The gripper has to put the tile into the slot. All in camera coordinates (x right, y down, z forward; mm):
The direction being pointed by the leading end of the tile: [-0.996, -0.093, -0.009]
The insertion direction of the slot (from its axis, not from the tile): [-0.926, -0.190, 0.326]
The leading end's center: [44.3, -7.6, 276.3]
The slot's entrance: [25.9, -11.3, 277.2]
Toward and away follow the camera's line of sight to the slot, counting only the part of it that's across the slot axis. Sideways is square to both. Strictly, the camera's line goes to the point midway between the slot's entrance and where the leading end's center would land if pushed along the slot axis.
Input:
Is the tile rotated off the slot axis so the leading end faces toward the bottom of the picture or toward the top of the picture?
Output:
Down
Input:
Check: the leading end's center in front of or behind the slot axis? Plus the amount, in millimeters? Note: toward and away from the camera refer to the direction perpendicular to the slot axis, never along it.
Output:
5 mm behind
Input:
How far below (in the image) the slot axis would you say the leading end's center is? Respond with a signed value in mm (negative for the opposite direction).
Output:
0
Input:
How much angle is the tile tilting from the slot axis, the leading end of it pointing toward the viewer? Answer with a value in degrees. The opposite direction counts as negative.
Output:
20
